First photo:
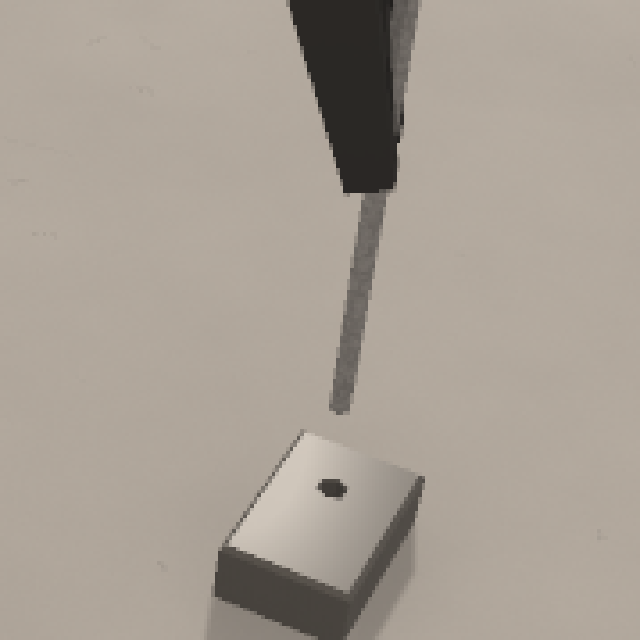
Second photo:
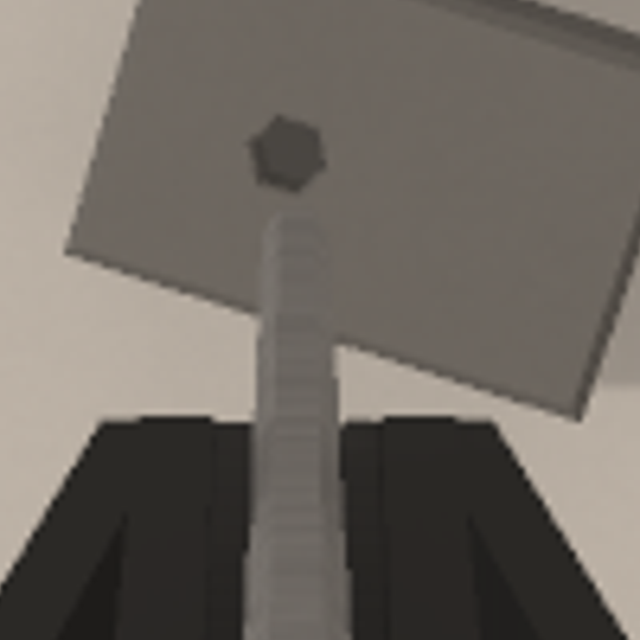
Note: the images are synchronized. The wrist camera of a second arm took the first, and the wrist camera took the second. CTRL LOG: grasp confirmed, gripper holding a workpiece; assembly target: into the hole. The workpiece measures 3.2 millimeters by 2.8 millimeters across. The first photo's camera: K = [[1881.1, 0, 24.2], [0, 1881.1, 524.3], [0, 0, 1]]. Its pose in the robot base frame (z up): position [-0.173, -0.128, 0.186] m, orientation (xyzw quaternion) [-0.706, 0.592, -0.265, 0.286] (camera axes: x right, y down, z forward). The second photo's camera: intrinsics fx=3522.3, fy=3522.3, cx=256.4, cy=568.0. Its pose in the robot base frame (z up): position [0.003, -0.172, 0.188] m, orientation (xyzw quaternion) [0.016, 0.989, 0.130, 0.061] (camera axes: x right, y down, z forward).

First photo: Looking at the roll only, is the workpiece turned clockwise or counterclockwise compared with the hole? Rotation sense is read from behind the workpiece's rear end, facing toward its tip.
Counterclockwise

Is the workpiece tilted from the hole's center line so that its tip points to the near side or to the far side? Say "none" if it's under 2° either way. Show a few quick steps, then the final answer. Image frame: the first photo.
If it were straight, the workpiece would be seen about 51° from end-on
It's seen about 44° from end-on
Its rear end leans 51 - 44 = 7° to the near side, so its tip points to the far side
Final answer: Far side

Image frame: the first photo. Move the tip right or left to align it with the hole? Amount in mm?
Right, 1.2 mm

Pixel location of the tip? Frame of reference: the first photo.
(339, 407)

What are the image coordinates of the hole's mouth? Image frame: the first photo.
(332, 488)

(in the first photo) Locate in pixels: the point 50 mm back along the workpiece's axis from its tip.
(391, 97)

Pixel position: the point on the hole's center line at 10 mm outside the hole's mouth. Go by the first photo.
(343, 434)

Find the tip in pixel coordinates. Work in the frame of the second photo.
(296, 235)

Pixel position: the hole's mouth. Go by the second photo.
(289, 156)

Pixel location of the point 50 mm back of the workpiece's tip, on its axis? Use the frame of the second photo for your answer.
(297, 530)

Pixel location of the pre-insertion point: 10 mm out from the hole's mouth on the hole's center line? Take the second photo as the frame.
(266, 186)

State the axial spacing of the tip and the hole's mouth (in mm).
16.2 mm

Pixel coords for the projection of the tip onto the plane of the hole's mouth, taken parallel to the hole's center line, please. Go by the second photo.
(329, 181)

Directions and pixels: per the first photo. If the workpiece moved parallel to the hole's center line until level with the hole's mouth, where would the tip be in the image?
(321, 496)

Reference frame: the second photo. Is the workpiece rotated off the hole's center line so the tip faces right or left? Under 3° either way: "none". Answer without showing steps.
Left

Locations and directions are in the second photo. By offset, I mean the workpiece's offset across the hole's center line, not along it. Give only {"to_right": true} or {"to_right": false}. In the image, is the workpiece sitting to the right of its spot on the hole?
{"to_right": true}
